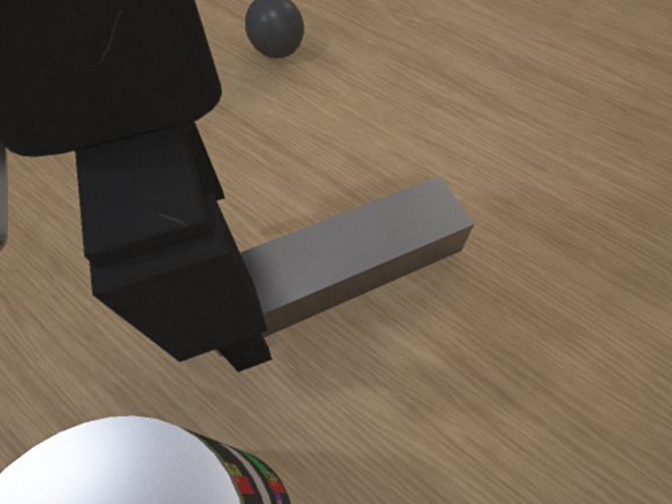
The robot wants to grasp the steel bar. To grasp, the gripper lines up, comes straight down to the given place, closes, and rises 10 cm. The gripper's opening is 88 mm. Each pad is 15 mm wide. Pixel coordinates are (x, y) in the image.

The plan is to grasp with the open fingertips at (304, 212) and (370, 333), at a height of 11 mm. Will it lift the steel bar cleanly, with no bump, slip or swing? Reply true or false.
true
